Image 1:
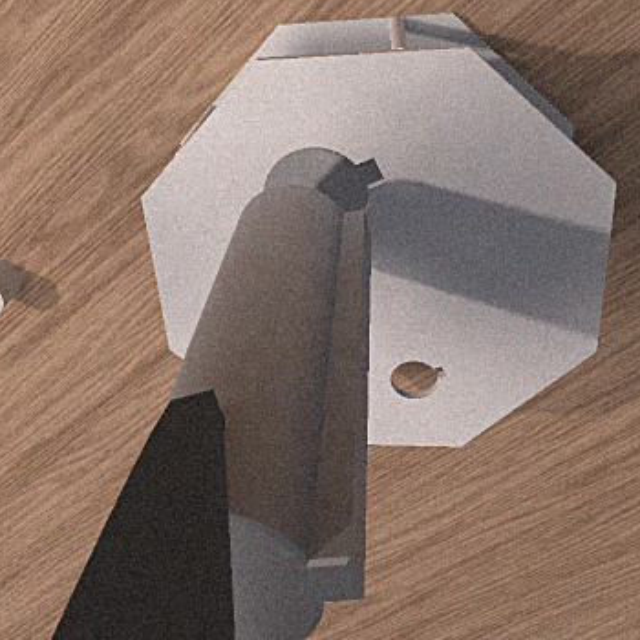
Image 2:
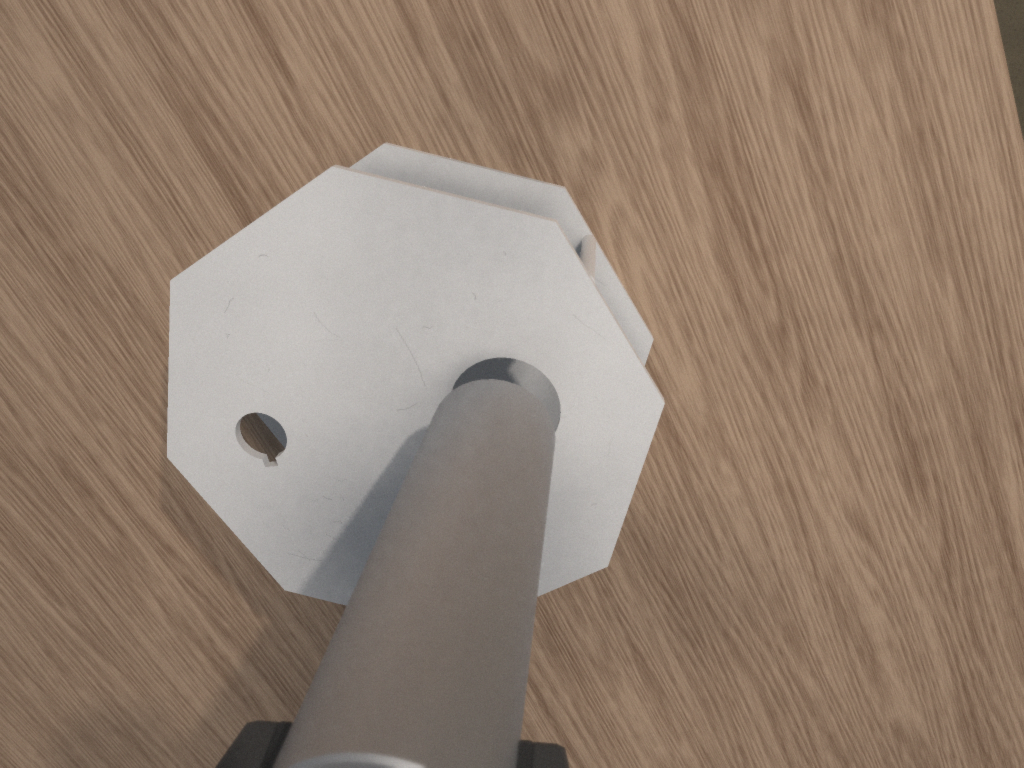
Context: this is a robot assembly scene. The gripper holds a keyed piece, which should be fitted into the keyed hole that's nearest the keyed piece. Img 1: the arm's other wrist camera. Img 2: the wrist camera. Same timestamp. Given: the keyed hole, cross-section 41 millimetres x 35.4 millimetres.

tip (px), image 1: [293, 236]
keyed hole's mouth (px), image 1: [315, 196]
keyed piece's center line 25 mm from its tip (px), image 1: [283, 278]
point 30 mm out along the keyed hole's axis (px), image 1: [307, 238]
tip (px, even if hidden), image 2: [493, 435]
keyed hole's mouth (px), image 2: [504, 409]
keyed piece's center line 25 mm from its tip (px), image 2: [480, 482]
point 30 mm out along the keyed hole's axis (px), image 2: [491, 457]
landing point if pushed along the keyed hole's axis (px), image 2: [504, 395]
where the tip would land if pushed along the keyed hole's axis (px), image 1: [301, 199]
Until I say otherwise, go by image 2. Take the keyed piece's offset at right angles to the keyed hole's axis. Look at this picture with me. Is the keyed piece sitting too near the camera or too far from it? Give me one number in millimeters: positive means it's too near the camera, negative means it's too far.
+4.7 mm
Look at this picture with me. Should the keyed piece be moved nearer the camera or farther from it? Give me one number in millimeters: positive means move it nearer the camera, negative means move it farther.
-4.7 mm
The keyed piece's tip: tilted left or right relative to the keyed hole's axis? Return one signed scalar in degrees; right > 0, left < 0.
0.0
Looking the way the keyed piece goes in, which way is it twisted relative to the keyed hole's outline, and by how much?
Clockwise, 11.5°
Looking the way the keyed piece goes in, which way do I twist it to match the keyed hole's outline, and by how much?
Counterclockwise, 11.5°
